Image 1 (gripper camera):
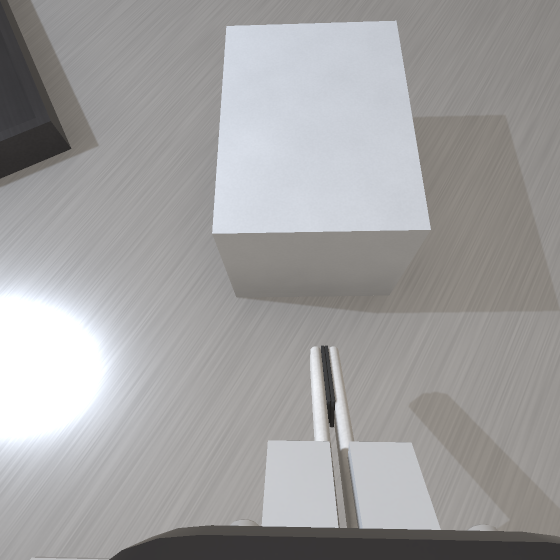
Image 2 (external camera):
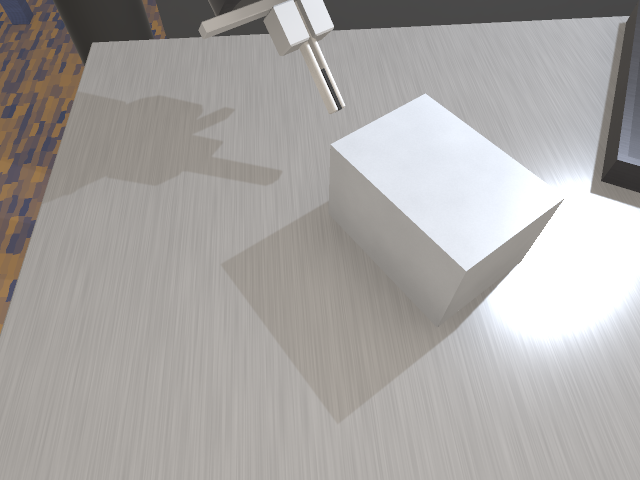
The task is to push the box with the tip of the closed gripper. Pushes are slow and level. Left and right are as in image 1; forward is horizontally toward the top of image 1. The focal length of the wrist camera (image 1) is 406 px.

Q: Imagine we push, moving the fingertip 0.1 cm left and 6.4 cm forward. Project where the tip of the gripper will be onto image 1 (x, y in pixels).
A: [315, 191]

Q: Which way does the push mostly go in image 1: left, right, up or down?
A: up

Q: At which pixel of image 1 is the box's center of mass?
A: [311, 167]

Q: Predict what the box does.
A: It slides along with almost no turn.

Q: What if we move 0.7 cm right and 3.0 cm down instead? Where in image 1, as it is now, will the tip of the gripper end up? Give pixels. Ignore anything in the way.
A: [337, 372]
